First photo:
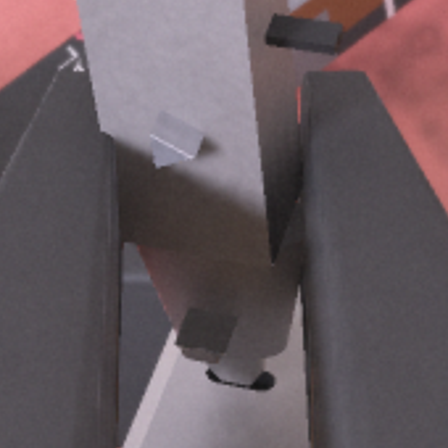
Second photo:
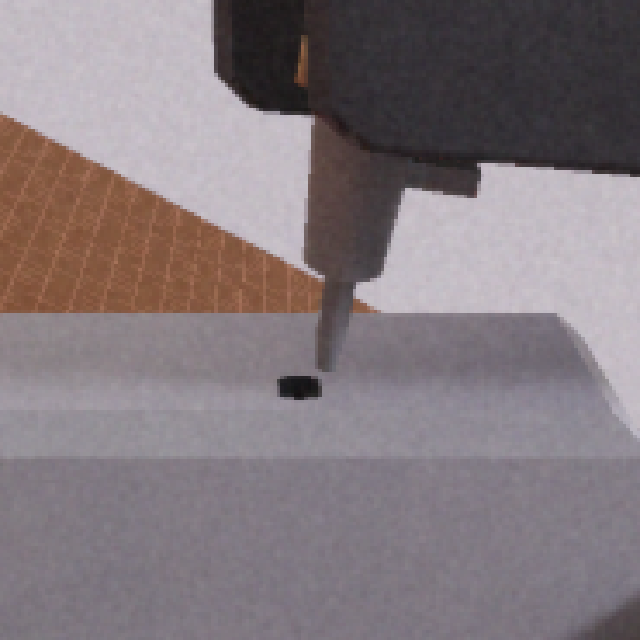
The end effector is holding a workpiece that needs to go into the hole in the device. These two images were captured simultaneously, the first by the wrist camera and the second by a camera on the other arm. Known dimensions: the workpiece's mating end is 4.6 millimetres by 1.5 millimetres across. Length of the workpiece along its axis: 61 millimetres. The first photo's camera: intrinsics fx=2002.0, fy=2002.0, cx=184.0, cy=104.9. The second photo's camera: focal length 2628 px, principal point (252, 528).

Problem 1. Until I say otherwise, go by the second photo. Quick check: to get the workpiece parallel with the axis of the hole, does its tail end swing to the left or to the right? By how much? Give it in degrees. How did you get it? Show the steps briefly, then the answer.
Tip at (325, 365)
10 mm back along its center line: (359, 163)
If it were straight, that would be at (327, 159)
The difference has a component of 32.0 px to the right
At about 20.88 px/mm, that's 32.0 / 20.88 = 1.5 mm
Its tail end leans asin(1.5 / 10) = 9° that way, so its tip points to the left
Answer: left, 9°
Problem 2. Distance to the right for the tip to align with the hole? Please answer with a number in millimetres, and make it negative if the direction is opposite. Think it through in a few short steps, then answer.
Tip at (325, 365), hole at (299, 387)
Gap along the axis ≈ 1.1 mm
Pushed straight in, it lands at (325, 387)
Its miss has a component of 26.4 px to the right
Scale that way ≈ 20.36 px/mm
Offset = 26.4 / 20.36 = 1.3 mm
Answer: -1.3
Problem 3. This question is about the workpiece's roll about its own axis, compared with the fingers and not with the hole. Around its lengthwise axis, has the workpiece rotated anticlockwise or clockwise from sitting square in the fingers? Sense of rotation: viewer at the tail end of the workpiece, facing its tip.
clockwise
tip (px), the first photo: (236, 378)
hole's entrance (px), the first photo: (240, 376)
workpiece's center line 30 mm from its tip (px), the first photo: (197, 92)
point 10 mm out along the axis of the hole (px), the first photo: (241, 277)
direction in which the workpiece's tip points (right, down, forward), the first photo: [0.10, 0.70, 0.71]
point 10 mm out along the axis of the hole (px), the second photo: (300, 182)
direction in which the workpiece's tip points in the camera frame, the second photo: [-0.15, 0.94, 0.31]
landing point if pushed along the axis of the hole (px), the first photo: (236, 389)
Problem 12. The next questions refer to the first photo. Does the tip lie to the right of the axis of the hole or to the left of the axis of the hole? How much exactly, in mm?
left, 0.3 mm
